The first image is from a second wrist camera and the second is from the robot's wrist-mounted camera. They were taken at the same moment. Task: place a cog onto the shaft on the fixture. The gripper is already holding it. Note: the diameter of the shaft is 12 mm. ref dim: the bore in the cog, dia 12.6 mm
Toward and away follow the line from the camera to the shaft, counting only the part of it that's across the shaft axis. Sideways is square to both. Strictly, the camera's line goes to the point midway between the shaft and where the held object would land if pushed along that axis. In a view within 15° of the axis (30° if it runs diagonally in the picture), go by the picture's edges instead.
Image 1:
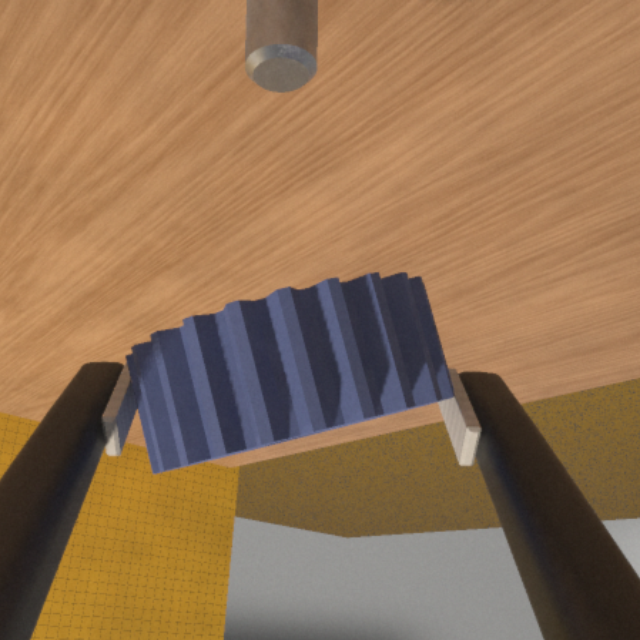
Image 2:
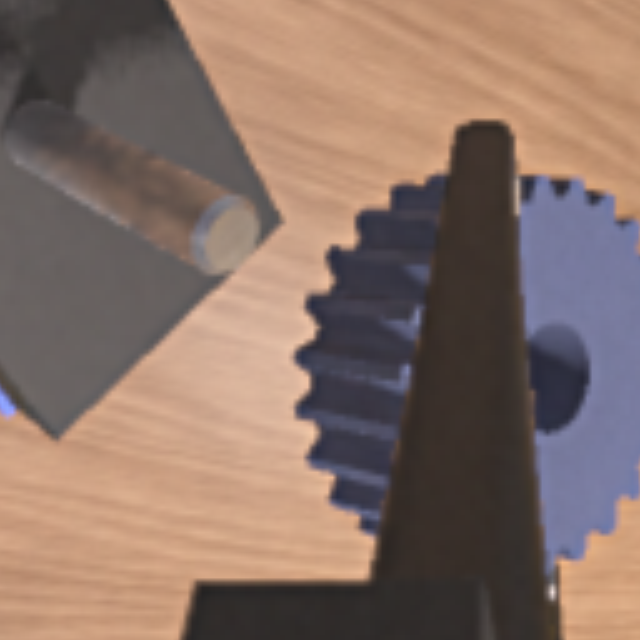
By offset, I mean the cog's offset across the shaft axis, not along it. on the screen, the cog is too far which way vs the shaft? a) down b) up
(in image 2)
a
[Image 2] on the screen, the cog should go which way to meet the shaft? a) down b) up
b
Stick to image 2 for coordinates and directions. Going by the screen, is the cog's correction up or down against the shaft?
The correction is up on the screen.
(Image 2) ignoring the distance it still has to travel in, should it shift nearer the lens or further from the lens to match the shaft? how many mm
further from the lens, 1.7 mm
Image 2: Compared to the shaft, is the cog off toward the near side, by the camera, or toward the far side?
Toward the near side, 1.7 mm.
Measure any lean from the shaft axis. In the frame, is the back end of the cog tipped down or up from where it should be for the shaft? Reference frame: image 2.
up
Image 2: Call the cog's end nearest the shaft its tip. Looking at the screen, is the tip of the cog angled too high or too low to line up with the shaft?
Too low
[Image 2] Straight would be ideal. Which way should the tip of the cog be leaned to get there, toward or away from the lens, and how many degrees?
Toward the lens, 9°
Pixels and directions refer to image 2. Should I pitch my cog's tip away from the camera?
No.
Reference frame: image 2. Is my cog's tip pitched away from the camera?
Yes.
